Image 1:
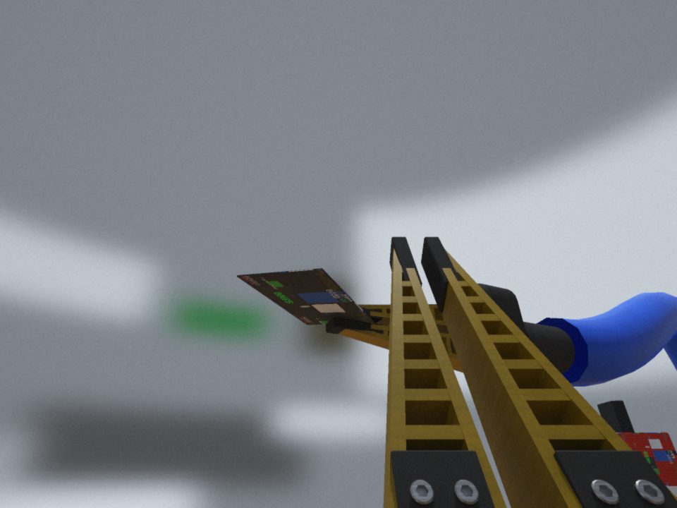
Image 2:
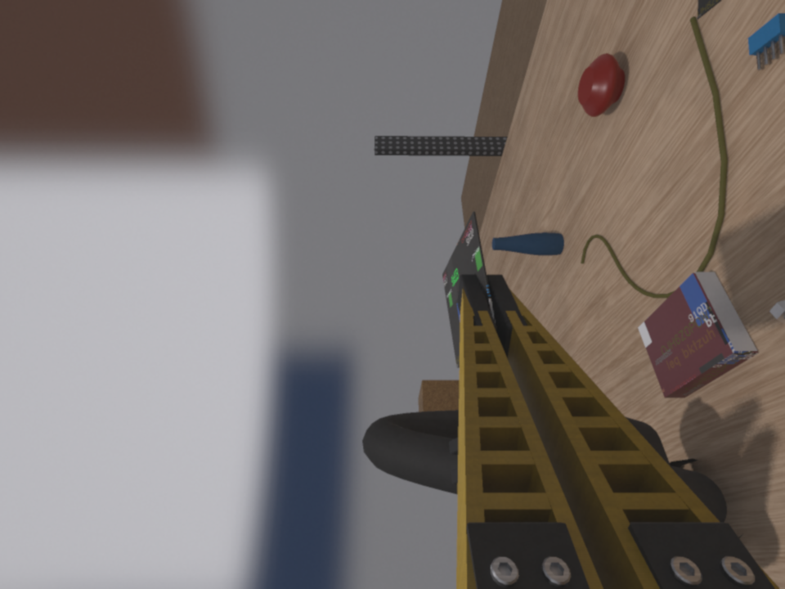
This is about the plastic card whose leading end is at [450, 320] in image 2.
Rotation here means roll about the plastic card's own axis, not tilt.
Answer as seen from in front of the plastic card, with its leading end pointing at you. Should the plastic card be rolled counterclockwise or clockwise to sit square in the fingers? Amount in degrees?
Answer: counterclockwise, 7.0 degrees

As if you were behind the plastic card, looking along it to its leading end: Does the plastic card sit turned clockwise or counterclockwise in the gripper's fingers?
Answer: counterclockwise

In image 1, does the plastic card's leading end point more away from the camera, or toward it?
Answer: toward

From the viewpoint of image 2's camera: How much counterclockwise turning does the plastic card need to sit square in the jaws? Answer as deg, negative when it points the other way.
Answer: -7.0

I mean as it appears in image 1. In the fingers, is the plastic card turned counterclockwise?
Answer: no
